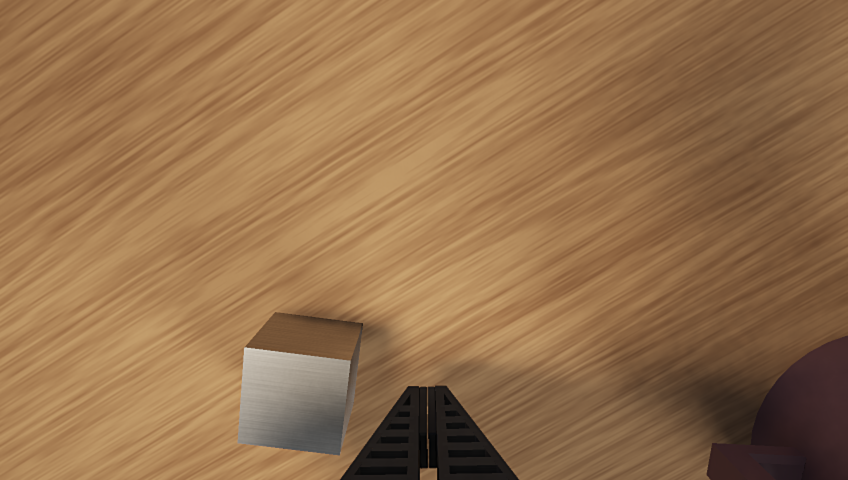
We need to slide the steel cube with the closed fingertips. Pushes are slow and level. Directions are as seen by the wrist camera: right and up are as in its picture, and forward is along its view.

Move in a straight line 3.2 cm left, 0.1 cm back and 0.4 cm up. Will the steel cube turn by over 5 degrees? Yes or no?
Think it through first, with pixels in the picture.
The push goes from [427, 402] to [328, 390].
In the picture, it goes mostly left.
The center of mass is at [305, 378]. Projected to the push's height, it's at [300, 387].
The push's line passes through the center of mass.
Pushing left, through the center of mass, slides it with almost no turn.
Answer: No

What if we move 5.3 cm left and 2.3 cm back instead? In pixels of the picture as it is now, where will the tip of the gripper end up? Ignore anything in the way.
[238, 429]

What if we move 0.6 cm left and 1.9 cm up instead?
[407, 343]
